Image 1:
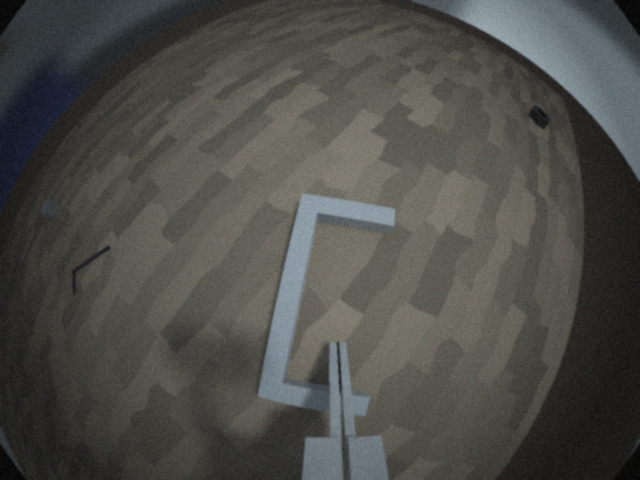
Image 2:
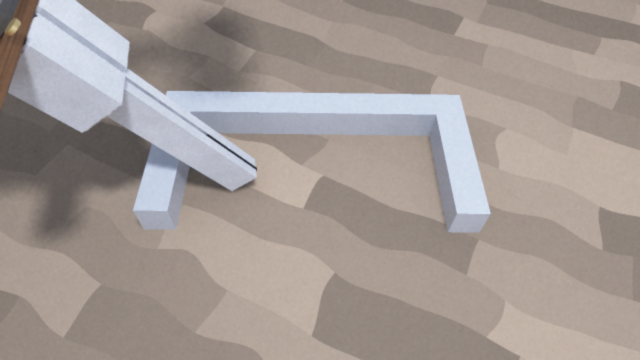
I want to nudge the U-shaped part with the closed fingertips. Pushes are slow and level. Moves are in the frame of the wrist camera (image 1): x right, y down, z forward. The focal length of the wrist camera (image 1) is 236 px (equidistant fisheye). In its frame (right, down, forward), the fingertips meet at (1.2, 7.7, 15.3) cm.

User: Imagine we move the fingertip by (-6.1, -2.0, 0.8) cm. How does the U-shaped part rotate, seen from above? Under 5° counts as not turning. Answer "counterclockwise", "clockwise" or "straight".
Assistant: clockwise

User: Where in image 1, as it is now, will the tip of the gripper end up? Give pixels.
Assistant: (253, 317)

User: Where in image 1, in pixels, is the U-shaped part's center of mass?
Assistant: (313, 298)

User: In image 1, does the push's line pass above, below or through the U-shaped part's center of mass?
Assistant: Below it

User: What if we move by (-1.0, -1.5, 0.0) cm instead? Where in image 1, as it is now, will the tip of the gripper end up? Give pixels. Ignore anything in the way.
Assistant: (322, 331)

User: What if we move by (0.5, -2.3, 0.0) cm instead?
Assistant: (345, 320)
